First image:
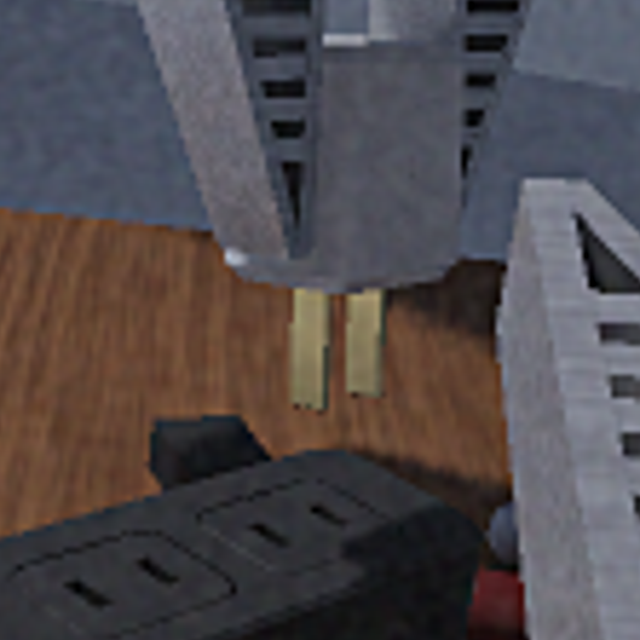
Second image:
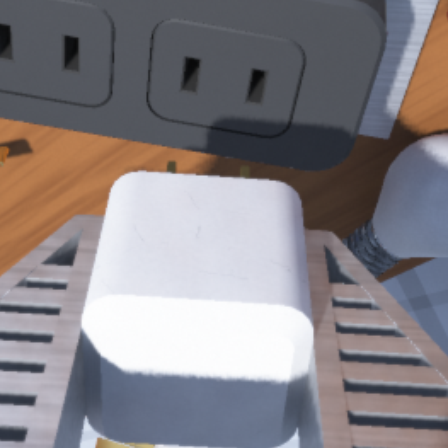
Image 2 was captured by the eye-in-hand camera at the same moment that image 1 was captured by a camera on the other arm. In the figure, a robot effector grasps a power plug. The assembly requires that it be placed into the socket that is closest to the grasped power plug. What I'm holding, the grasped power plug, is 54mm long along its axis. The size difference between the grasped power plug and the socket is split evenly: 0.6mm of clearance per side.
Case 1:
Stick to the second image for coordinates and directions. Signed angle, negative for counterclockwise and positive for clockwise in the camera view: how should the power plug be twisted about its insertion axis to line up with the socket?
4°
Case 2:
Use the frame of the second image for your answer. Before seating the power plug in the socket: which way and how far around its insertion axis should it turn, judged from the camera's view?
clockwise 4°
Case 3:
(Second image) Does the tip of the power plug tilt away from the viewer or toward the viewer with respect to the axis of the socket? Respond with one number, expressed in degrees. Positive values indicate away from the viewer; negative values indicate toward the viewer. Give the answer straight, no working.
12
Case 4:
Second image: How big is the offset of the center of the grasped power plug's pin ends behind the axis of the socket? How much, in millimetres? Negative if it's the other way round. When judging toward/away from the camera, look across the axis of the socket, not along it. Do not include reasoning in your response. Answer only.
4.0
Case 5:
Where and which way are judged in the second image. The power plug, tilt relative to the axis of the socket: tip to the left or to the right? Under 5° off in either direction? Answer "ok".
ok
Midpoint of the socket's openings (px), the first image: (300, 524)
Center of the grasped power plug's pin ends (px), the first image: (337, 401)
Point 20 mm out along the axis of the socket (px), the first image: (317, 409)
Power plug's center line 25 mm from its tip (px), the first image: (341, 237)
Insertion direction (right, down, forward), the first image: [-0.12, 0.92, 0.38]
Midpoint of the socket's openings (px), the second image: (223, 81)
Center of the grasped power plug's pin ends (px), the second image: (207, 178)
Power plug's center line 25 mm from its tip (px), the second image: (202, 261)
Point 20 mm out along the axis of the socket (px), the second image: (212, 150)
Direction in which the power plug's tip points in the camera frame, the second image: [0.01, -0.64, 0.77]
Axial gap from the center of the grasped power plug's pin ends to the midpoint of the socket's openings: 22.9 mm
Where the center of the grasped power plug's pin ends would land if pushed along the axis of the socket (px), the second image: (220, 98)
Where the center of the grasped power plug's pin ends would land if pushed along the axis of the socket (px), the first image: (317, 534)
